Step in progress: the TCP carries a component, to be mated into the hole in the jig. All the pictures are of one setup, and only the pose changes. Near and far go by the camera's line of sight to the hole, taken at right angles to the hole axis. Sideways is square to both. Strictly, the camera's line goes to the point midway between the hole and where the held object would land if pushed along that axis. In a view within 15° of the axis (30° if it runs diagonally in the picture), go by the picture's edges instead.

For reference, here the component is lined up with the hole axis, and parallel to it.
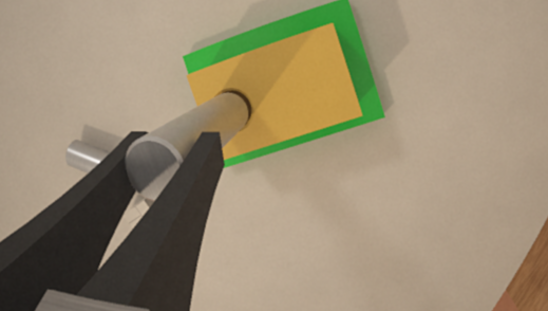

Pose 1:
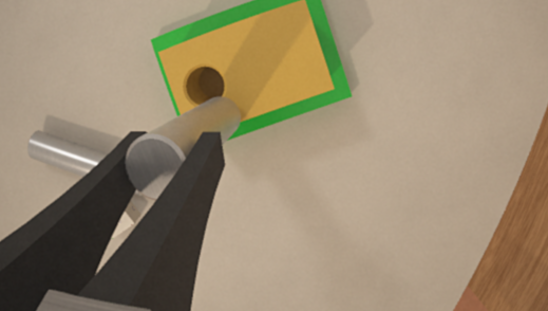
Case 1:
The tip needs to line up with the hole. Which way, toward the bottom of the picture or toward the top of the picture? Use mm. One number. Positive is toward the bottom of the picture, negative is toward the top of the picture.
-14.4
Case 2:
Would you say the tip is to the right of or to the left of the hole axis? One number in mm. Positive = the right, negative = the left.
8.7
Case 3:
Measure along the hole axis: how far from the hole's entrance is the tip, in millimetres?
Can't tell exactly from nearly end-on: roughly 0 to 12 mm. A look from the side would settle it.

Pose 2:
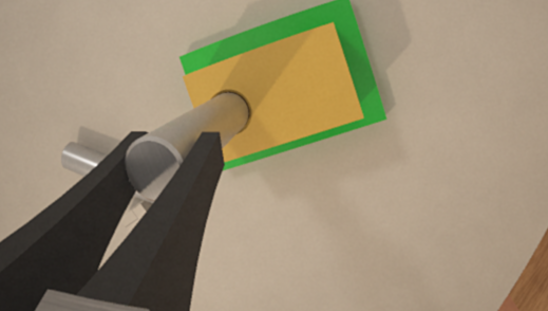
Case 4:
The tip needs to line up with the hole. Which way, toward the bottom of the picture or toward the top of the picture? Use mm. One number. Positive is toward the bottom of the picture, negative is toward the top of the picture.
-0.1
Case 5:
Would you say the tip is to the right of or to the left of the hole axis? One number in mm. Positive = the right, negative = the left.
0.0
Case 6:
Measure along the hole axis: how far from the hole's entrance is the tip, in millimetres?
0.2 mm

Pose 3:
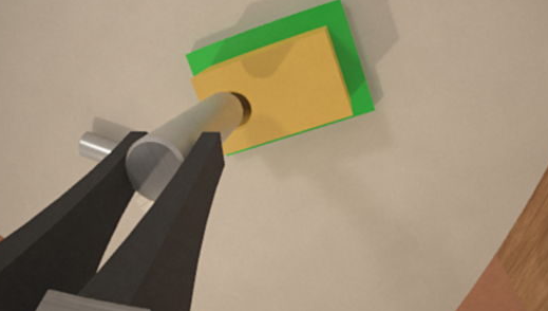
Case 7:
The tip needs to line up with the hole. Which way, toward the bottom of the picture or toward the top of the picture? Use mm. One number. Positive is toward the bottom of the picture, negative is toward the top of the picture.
6.5
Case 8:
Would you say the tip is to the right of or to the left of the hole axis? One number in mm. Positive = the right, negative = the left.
1.3
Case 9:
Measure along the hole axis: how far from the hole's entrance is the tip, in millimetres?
23.6 mm

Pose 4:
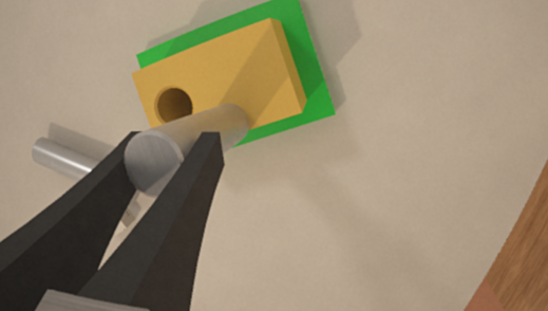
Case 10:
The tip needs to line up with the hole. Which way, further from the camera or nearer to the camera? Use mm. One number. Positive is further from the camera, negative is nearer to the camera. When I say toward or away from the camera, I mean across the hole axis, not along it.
22.0
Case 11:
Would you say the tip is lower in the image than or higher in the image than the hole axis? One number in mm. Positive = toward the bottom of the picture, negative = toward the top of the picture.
21.3
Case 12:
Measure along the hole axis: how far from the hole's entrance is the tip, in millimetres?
1.2 mm

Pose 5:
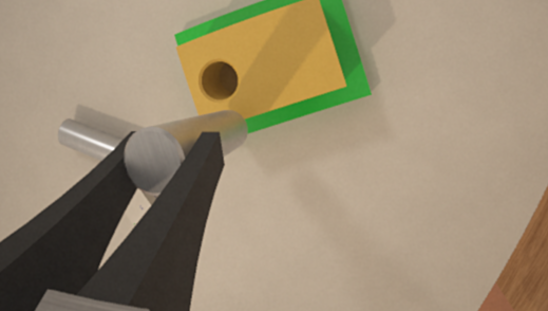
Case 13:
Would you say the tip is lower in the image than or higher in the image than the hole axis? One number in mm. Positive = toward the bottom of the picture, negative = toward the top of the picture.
23.9
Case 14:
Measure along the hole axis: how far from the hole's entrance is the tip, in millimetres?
11.5 mm
